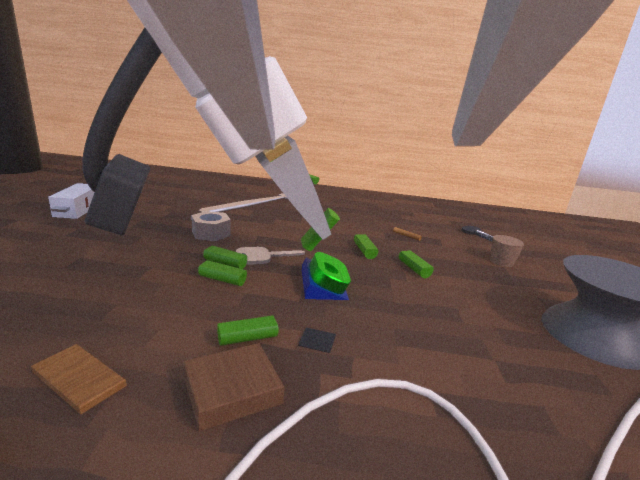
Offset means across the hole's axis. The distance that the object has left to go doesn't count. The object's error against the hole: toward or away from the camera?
Away

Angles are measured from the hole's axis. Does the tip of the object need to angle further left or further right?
Further right

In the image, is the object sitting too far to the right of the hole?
No
